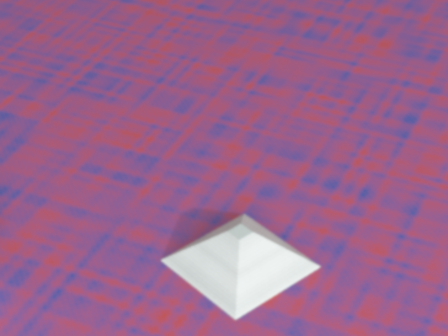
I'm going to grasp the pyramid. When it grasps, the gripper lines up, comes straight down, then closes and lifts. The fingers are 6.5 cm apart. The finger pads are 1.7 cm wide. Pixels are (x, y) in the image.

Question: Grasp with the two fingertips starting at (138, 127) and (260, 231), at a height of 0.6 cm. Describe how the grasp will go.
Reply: A finger hits the pyramid on the way in.
